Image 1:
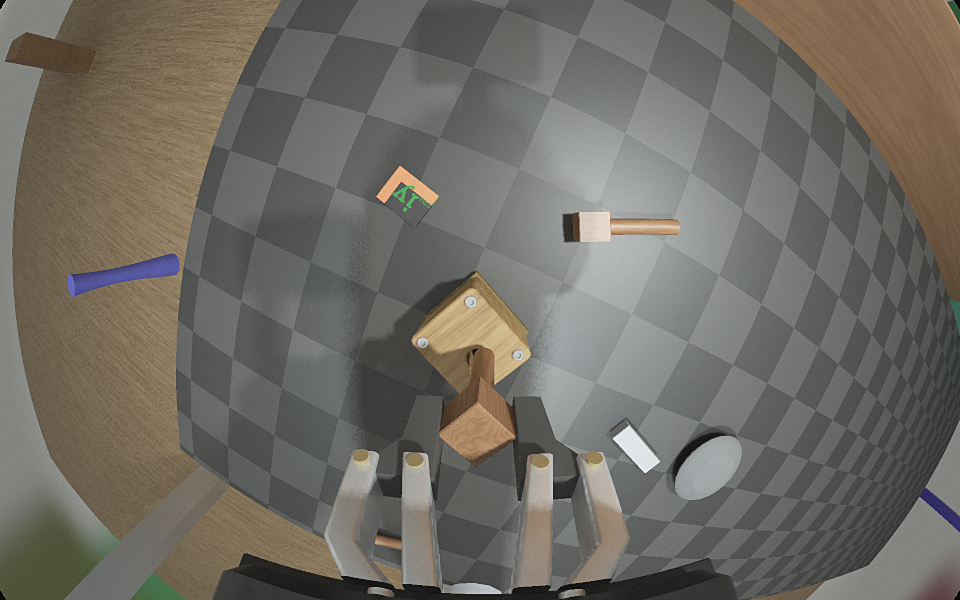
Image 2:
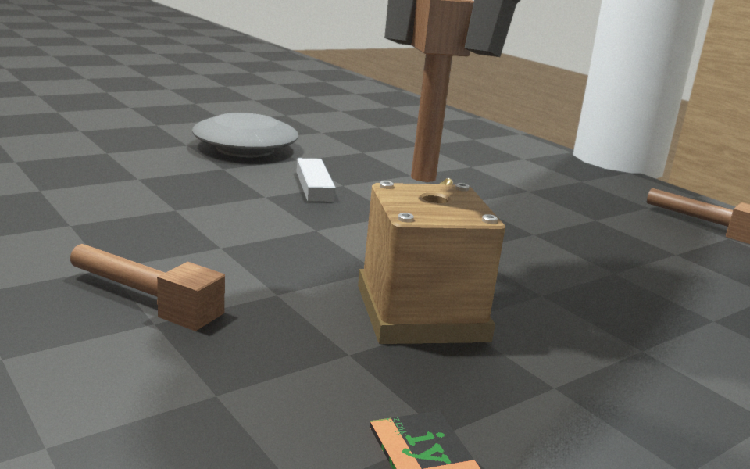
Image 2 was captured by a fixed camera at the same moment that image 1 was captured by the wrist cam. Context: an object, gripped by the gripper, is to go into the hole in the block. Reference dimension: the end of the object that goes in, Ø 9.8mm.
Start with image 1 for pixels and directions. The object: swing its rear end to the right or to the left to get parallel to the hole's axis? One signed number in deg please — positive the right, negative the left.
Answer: 0.2
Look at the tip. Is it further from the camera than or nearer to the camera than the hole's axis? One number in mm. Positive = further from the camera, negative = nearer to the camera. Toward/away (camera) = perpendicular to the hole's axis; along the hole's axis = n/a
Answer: -4.8
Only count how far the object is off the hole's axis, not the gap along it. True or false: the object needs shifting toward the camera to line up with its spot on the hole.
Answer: False
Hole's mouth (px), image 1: (476, 359)
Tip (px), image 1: (484, 357)
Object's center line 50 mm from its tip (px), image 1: (479, 409)
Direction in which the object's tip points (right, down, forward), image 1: [0.05, -0.20, 0.98]
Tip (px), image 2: (423, 177)
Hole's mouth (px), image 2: (435, 197)
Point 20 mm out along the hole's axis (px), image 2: (441, 148)
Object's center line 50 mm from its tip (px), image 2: (440, 46)
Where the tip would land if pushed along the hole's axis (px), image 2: (420, 197)
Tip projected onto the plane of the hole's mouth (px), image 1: (484, 351)
